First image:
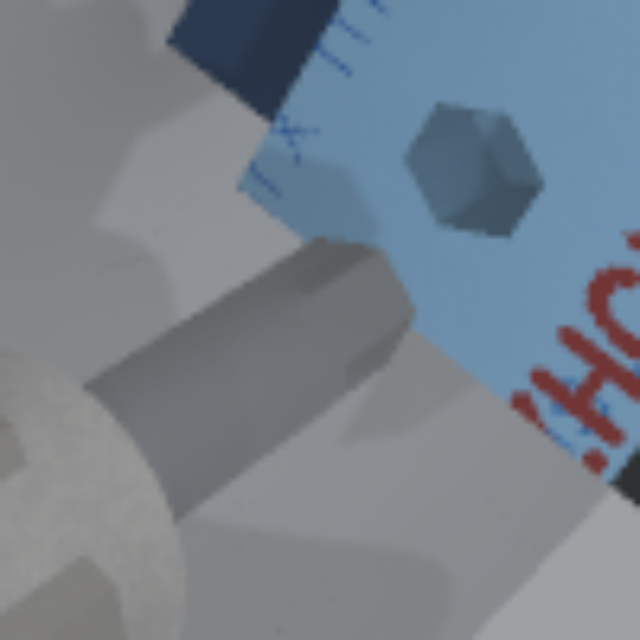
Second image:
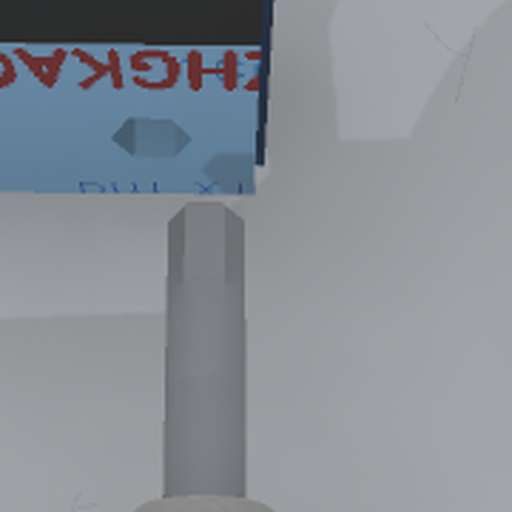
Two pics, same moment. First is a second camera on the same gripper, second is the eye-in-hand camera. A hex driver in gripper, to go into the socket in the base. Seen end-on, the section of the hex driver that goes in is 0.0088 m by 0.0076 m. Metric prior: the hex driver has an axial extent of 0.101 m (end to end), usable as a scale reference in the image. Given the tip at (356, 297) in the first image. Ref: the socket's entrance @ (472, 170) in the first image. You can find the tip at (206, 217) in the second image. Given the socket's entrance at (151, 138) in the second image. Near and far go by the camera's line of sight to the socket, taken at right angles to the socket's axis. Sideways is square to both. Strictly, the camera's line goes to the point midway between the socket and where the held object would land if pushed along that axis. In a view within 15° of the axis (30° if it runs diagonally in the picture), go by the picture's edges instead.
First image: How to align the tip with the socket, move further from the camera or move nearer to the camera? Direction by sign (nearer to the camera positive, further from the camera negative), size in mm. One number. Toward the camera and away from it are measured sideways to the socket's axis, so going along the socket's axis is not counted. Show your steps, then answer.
The first image: tip at (356, 297), socket at (472, 170)
The second image: tip at (206, 217), socket at (151, 138)
Let g be the gap along the axis, d the offset away from the first image's camera, and s the offset downward in the first image
s ≈ 2.6 mm
In the first image it looks 10.5 mm out along the axis: 0.51 g + 0.86 d - 0.01 s = 10.5
In the second image it looks 8.4 mm out along the axis: 0.85 g + 0.14 d - 0.51 s = 8.4
Solving: g = 10.4 mm, d = 6.0 mm
Answer: +6.0

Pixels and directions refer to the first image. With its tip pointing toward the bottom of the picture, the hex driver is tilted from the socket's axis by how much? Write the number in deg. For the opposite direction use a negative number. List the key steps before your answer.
Tip at (356, 297)
30 mm back along its center line: (95, 476)
If it were straight, that would be at (94, 473)
The difference has a component of 3.3 px toward the bottom of the picture
At about 19.22 px/mm, that's 3.3 / 19.22 = 0.2 mm
Its rear end leans asin(0.2 / 30) = 0° that way
Answer: 0

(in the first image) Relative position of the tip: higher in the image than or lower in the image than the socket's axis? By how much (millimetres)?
lower, 2.6 mm

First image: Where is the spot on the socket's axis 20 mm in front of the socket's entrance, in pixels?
(324, 265)

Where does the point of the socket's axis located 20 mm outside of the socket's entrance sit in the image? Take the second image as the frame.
(147, 294)

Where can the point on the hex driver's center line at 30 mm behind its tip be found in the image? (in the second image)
(204, 468)

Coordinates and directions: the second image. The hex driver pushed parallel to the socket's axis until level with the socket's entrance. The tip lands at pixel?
(207, 137)

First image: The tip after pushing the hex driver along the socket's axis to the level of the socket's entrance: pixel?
(430, 247)

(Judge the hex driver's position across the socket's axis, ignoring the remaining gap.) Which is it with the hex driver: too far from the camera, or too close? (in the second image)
Too close to the camera, 0.7 mm.
